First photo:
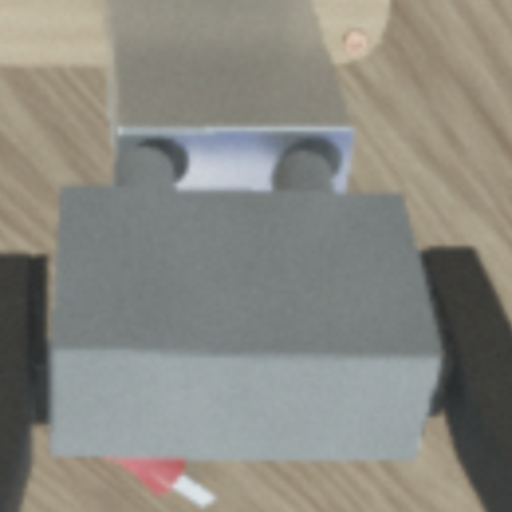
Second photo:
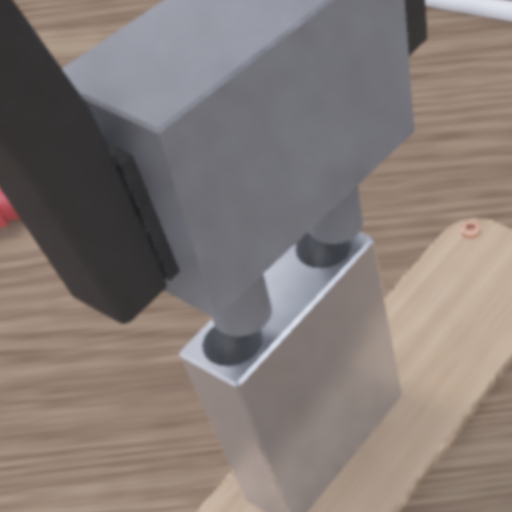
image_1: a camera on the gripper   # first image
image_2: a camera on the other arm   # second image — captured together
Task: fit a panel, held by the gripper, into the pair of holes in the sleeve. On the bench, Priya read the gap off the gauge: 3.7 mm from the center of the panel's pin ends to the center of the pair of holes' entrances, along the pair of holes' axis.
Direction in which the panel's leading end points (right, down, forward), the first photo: [0.05, -0.54, 0.84]
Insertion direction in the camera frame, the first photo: [0.00, -0.54, 0.84]
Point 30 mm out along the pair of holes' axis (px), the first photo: [262, 305]
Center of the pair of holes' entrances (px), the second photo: [279, 292]
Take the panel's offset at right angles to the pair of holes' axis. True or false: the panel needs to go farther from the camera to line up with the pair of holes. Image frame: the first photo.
True
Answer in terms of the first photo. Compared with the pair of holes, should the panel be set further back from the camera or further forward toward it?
Further back
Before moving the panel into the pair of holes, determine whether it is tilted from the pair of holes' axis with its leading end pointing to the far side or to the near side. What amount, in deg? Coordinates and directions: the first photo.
Far side, 1°
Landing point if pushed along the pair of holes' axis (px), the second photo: [295, 285]
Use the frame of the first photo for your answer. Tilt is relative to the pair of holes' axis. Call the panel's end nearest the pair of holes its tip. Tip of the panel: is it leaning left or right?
Right.
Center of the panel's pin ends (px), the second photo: [291, 269]
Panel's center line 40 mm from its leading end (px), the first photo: [239, 374]
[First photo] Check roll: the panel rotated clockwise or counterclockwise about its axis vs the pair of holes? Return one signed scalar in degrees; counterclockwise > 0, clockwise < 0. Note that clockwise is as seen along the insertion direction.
0
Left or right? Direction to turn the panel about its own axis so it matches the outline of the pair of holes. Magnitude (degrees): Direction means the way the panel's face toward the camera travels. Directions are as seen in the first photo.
0°
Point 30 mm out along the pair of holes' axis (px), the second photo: [235, 148]
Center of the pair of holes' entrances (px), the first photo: [235, 164]
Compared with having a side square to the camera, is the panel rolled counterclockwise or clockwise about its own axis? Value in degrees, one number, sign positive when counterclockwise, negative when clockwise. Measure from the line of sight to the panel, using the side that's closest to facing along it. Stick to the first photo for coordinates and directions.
-9
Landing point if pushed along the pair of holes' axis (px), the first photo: [219, 156]
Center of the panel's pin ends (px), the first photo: [222, 172]
